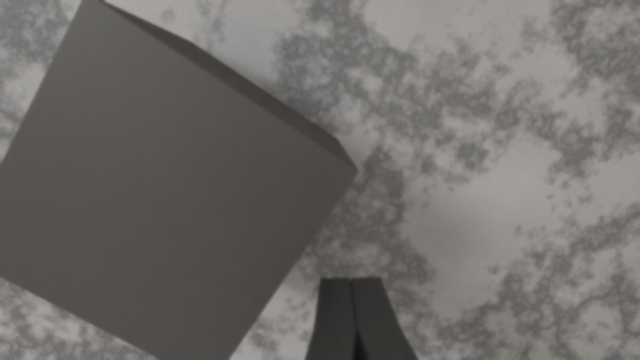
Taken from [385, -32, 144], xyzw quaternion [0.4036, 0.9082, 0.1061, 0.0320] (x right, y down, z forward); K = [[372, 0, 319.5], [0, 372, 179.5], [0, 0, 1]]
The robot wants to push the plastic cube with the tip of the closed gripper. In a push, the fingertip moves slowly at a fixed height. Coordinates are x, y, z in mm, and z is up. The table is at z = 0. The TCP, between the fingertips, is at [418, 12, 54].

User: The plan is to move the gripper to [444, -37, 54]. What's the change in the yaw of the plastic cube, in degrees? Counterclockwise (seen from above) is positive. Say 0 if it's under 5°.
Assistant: -31
